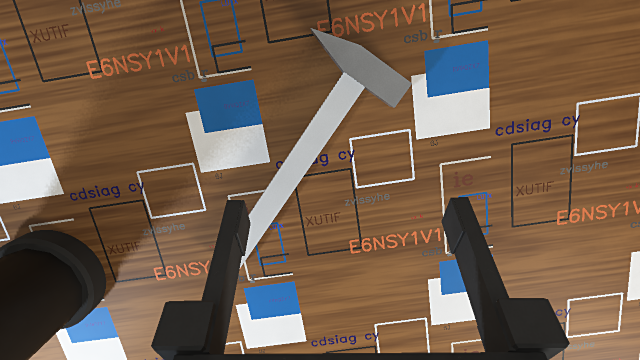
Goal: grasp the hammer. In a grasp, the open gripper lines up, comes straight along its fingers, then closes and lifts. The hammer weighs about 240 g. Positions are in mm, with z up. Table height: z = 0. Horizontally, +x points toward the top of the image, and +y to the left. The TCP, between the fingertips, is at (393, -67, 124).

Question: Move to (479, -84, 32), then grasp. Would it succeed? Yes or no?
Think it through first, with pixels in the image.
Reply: Open fingertips: (297, 39) and (436, 36)
Their height above the table: 32 mm
Way in: clear.
Between the pads: nothing. They close 8 mm short of it.
Answer: No
